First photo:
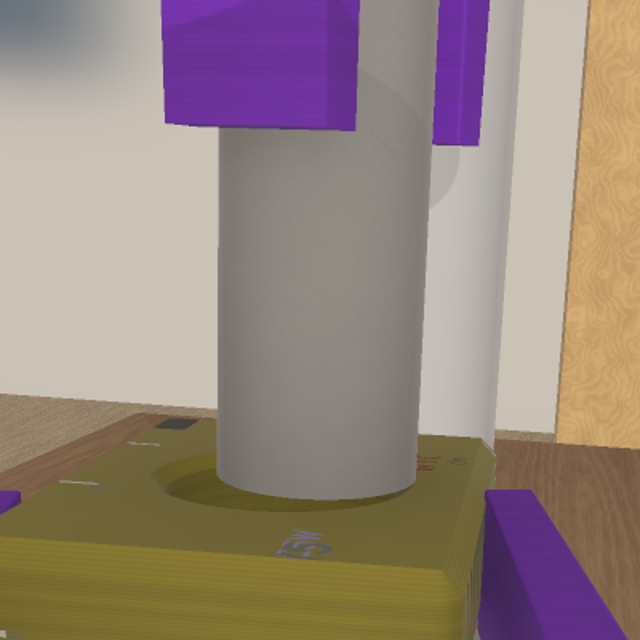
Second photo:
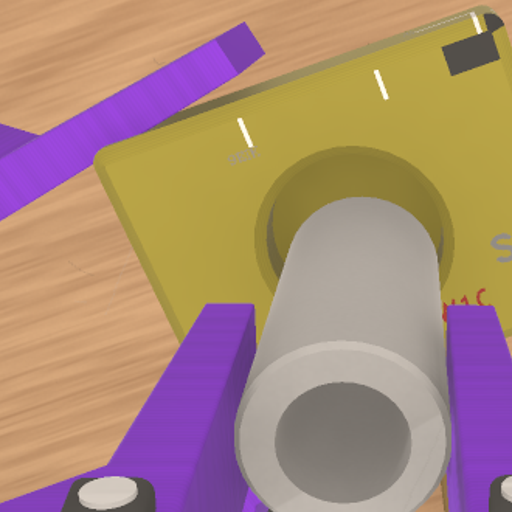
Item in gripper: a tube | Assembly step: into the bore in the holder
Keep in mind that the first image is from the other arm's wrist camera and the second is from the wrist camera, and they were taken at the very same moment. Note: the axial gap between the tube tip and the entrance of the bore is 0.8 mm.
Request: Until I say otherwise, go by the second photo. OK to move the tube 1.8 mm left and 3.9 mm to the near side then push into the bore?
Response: Yes. It's already straight, so go ahead.
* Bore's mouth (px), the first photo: [283, 477]
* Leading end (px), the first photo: [317, 473]
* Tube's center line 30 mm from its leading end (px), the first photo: [323, 227]
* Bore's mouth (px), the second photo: [355, 244]
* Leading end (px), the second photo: [363, 269]
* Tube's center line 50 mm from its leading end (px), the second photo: [348, 398]
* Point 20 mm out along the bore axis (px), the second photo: [349, 283]
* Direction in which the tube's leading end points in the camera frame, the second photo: [-0.09, -0.36, 0.93]
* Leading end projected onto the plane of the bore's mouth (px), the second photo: [363, 268]
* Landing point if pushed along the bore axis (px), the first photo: [317, 479]
